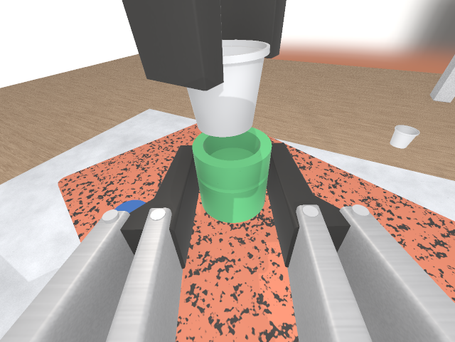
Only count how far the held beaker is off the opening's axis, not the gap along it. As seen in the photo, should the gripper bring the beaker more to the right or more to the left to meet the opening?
It should bring it more to the right.
